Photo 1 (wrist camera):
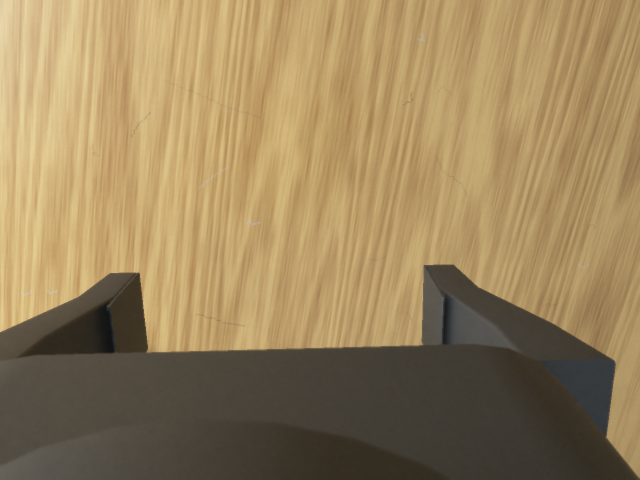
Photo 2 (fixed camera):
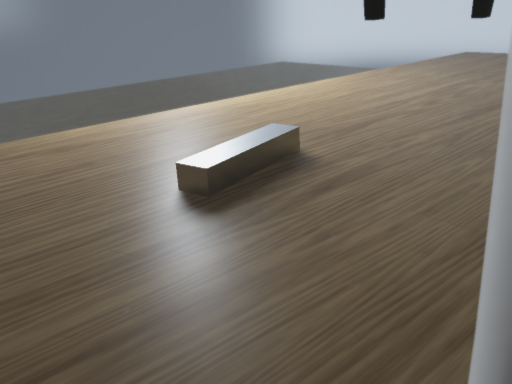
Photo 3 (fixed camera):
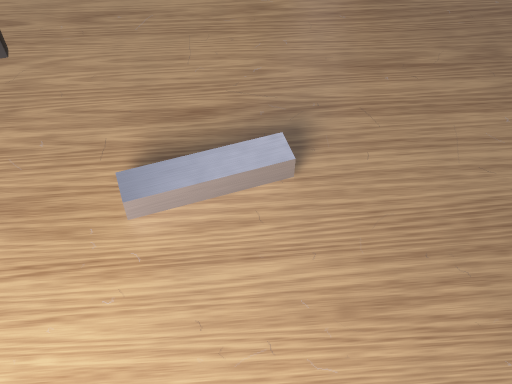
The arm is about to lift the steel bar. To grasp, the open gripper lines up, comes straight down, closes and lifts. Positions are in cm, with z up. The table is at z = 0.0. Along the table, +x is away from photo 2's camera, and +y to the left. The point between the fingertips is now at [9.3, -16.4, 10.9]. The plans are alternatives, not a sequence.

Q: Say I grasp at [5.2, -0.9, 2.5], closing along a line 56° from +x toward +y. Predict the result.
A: The fingers miss it, and close on air.

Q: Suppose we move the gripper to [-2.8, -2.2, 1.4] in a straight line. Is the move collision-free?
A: No

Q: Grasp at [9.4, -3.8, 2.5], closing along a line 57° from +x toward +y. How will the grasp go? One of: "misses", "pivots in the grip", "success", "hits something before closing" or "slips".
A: misses

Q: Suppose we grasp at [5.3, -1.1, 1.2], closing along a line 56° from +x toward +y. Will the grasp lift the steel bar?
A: Yes

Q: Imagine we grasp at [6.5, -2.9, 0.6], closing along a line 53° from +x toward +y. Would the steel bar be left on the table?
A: No.

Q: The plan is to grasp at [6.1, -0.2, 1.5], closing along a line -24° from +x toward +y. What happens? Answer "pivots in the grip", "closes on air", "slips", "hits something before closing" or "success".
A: hits something before closing

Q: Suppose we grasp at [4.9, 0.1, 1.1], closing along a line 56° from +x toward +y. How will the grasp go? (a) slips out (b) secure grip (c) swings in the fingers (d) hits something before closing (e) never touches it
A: b

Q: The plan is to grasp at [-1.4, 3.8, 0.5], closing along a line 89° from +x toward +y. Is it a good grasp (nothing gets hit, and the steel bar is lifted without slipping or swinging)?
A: No

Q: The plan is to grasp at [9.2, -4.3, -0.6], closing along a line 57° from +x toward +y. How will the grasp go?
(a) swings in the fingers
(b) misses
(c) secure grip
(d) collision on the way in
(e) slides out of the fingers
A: d
